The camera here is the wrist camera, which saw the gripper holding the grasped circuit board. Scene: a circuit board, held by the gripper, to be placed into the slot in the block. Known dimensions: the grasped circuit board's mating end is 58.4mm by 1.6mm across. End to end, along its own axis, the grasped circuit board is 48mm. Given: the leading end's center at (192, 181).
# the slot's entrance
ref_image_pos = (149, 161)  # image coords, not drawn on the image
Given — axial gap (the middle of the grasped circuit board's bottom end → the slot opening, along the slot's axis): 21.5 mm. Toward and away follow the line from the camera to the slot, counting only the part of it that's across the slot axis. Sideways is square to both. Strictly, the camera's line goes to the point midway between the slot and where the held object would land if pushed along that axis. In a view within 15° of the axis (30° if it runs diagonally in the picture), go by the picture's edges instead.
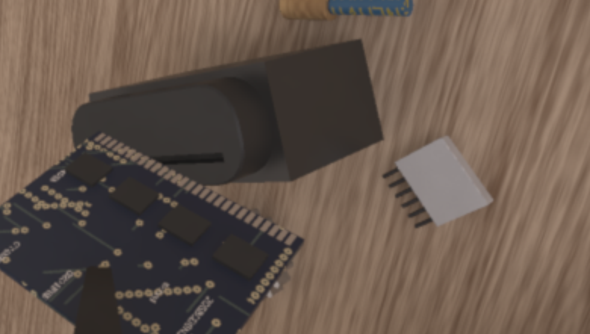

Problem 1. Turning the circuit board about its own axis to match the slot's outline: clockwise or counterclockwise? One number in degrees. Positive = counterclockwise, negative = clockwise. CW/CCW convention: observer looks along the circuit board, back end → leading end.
33
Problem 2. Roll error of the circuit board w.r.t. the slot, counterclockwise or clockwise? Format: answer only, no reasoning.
Clockwise
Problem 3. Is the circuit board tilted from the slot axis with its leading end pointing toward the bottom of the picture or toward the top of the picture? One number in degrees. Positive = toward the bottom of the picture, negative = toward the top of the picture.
-17
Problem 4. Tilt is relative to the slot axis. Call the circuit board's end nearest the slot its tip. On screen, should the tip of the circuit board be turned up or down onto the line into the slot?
down
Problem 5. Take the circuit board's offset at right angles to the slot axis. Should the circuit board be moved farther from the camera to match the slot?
Yes
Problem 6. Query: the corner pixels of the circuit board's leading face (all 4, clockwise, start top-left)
(102, 131), (301, 236), (300, 241), (101, 136)
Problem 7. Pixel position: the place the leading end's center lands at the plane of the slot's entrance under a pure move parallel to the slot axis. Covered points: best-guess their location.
(246, 160)
